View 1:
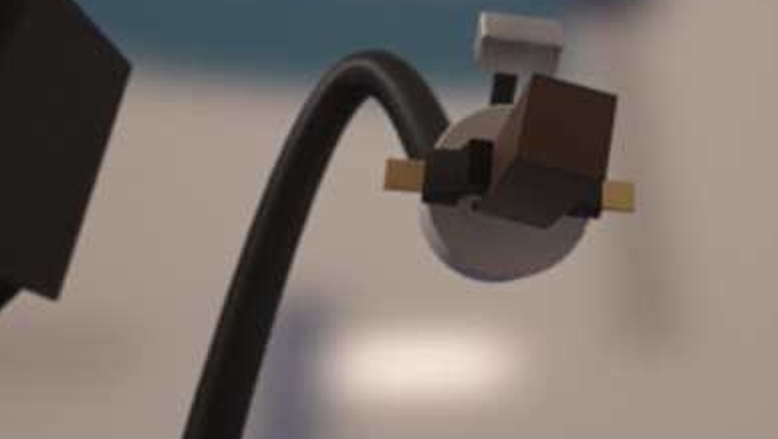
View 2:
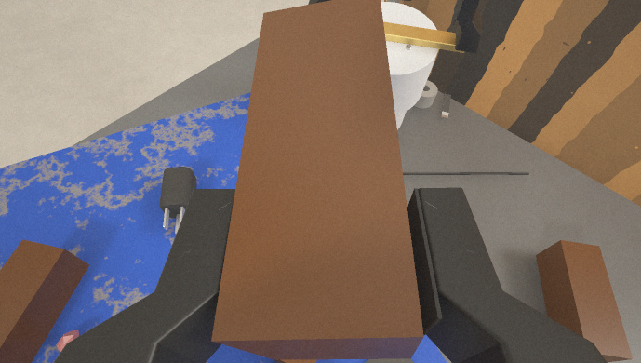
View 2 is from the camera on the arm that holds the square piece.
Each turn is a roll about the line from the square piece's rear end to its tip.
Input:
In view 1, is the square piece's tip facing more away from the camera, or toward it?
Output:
Toward
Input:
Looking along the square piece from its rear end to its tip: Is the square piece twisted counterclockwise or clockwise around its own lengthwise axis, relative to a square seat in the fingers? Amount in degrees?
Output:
Counterclockwise, 10°
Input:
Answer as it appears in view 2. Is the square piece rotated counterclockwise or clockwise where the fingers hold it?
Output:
Counterclockwise
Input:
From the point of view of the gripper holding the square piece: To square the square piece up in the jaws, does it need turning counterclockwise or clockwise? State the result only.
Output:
Clockwise
